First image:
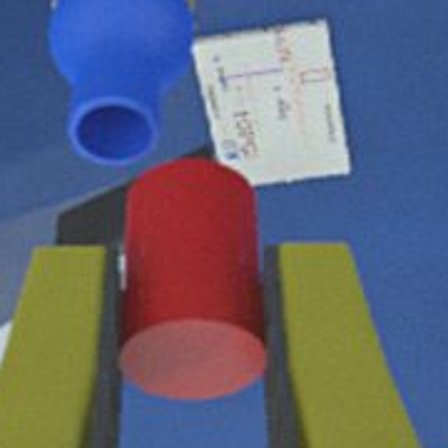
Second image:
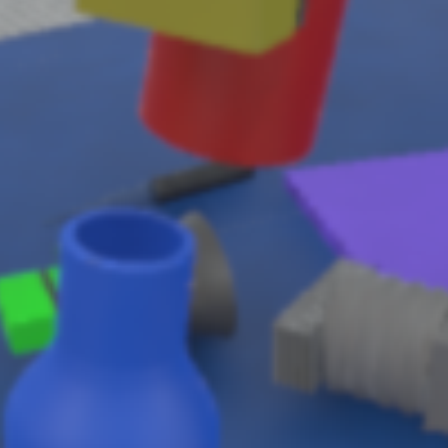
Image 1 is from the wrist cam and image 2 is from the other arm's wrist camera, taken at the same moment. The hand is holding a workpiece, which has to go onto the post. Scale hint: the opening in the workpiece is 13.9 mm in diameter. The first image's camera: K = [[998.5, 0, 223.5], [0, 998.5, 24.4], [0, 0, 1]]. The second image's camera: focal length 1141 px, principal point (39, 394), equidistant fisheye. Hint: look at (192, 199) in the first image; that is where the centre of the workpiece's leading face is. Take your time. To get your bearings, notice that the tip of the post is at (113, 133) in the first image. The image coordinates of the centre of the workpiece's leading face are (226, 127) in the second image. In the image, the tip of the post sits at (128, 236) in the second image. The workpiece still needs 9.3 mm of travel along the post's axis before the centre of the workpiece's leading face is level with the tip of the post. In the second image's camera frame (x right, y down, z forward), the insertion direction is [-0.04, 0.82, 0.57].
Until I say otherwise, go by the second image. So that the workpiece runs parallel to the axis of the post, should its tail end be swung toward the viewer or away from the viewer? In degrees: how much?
2° away
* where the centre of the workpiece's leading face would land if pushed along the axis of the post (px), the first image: (191, 154)
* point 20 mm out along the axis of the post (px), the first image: (104, 237)
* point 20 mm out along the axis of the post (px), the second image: (144, 43)

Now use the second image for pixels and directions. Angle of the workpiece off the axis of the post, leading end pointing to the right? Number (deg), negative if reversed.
-4

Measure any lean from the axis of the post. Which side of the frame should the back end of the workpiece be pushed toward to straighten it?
Left

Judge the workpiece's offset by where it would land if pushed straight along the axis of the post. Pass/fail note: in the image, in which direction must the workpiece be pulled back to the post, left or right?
Left
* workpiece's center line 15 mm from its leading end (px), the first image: (192, 290)

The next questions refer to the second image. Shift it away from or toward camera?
Toward

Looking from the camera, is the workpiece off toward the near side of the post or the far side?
Far side
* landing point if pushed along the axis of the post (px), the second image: (216, 209)
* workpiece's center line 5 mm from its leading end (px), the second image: (235, 83)
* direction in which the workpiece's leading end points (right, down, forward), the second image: [-0.11, 0.79, 0.61]

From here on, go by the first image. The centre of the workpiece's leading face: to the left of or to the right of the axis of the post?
right

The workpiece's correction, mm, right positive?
-11.5 mm
